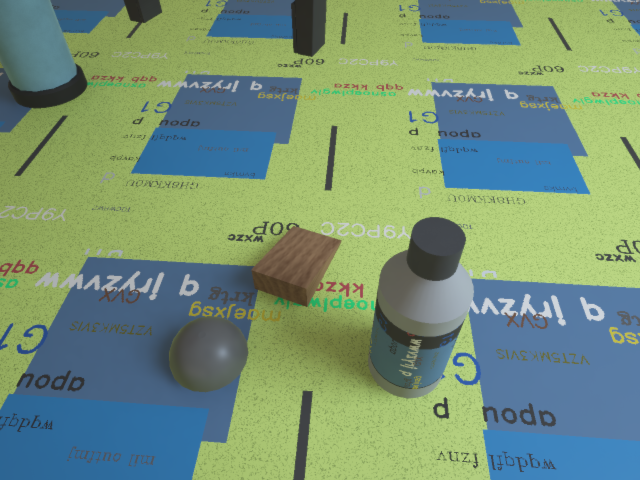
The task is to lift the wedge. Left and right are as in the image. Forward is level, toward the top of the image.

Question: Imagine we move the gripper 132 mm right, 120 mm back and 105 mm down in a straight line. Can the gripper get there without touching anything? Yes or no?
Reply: No
